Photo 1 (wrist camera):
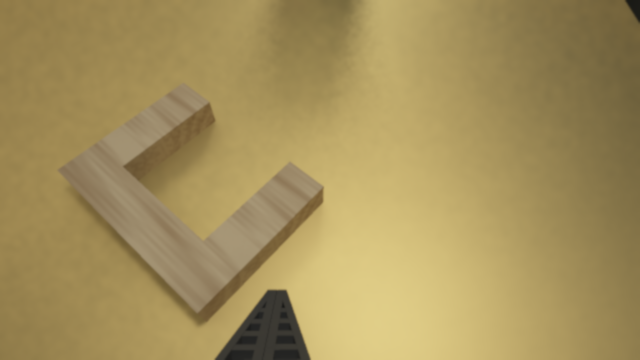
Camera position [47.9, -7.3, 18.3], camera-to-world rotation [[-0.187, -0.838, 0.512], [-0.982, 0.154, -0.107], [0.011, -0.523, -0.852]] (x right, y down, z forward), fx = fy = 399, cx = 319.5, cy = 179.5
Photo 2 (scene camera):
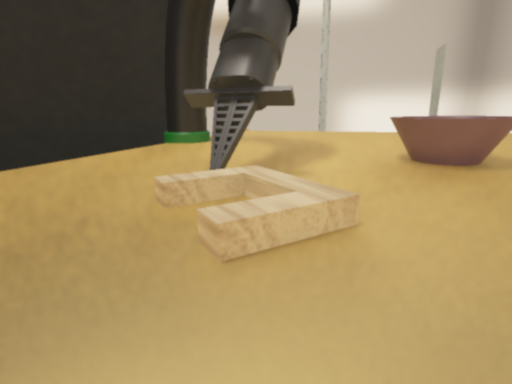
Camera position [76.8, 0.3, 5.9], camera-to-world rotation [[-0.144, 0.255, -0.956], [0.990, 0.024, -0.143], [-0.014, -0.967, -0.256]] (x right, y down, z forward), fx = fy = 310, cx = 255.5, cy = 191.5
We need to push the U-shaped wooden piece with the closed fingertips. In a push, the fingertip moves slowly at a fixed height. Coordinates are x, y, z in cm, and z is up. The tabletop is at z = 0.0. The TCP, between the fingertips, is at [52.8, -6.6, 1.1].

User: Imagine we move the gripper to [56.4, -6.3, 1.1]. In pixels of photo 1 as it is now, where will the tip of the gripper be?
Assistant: [260, 224]

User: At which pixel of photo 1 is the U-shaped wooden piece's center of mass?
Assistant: [181, 196]

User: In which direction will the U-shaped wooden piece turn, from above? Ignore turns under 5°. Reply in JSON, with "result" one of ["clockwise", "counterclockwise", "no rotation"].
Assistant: {"result": "counterclockwise"}

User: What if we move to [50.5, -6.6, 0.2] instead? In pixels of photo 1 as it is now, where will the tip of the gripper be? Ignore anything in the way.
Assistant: [286, 358]

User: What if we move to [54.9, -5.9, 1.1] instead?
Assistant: [256, 254]

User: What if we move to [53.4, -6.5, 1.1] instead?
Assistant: [274, 283]

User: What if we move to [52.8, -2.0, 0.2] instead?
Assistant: [173, 322]
